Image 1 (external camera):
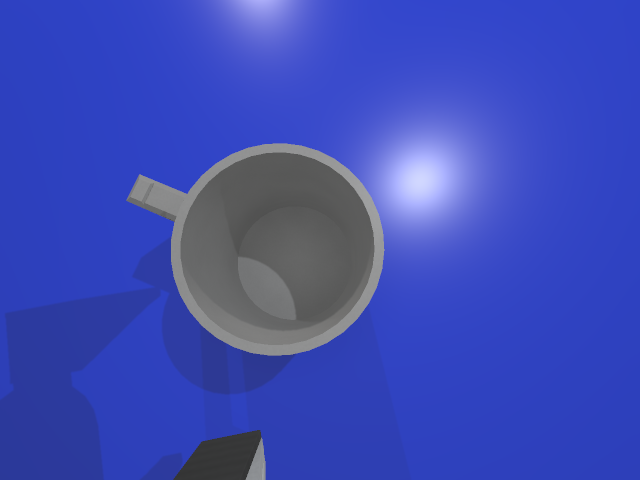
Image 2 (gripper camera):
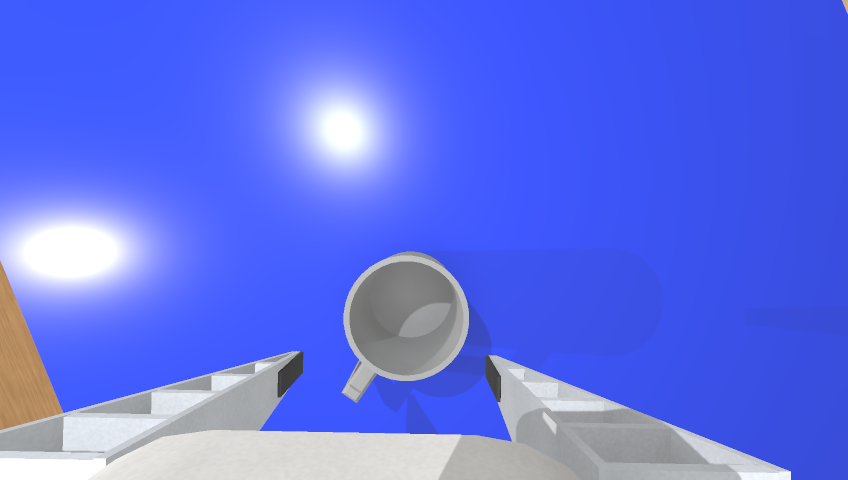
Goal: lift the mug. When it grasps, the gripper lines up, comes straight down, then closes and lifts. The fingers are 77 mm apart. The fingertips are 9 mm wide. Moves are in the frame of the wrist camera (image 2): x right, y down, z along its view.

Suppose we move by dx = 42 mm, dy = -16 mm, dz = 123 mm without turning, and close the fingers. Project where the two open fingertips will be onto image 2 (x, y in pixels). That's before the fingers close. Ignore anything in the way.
(411, 286) and (514, 289)

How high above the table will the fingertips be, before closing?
40 mm

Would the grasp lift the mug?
Yes

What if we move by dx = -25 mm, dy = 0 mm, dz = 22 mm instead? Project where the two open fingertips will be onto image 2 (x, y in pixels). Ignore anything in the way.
(266, 347) and (426, 350)

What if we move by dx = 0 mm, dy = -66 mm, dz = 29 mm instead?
(322, 210) and (475, 214)
